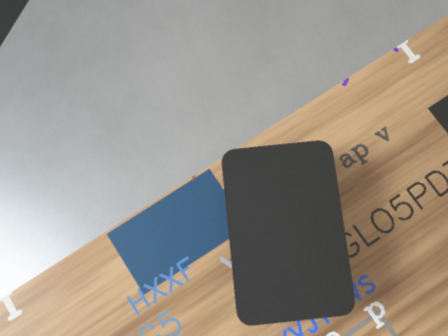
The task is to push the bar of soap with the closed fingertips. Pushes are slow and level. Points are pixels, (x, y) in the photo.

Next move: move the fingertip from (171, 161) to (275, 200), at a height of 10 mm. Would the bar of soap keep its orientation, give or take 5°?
No
